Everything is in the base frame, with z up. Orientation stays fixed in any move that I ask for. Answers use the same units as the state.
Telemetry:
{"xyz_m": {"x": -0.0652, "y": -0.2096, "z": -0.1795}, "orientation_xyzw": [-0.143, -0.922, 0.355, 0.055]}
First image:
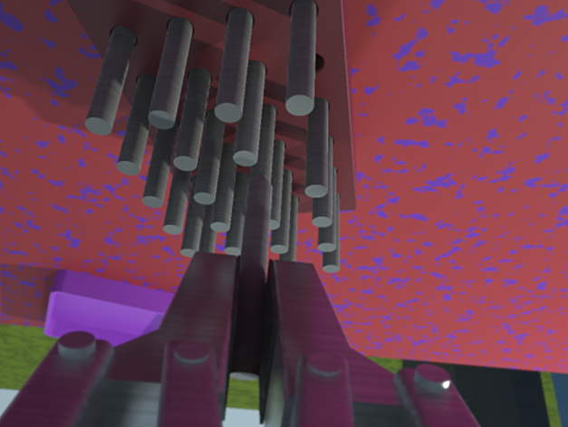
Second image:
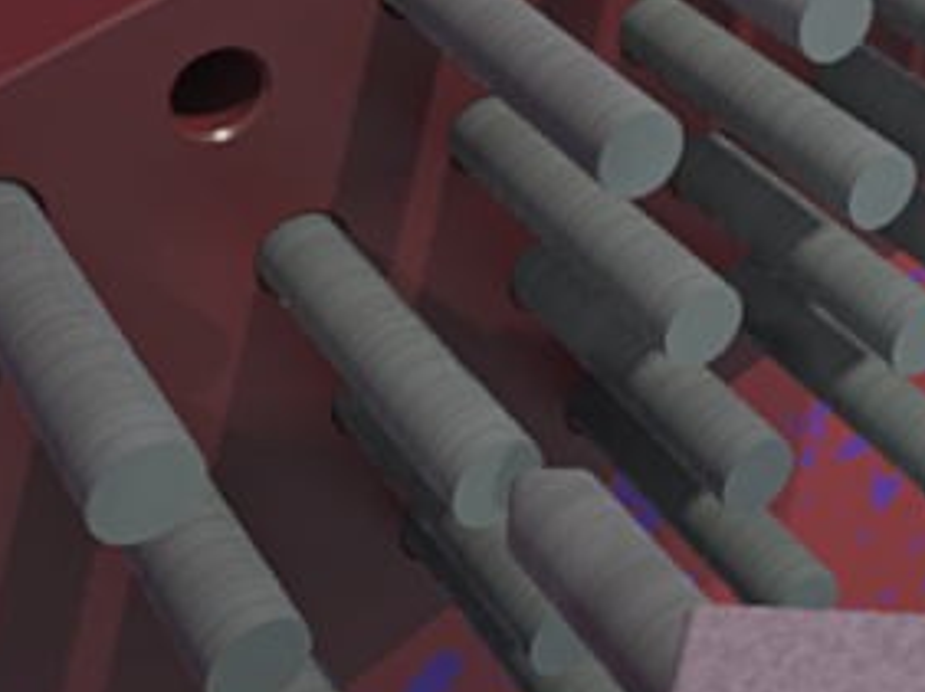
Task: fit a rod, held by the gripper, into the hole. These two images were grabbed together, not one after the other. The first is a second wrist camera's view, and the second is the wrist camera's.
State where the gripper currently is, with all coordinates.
{"x": -0.0652, "y": -0.2096, "z": -0.1795}
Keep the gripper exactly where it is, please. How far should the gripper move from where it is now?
{"x": 0.0000, "y": 0.0000, "z": 0.0000}
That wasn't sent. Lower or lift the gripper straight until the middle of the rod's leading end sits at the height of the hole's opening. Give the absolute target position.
{"x": -0.0652, "y": -0.2096, "z": -0.2172}
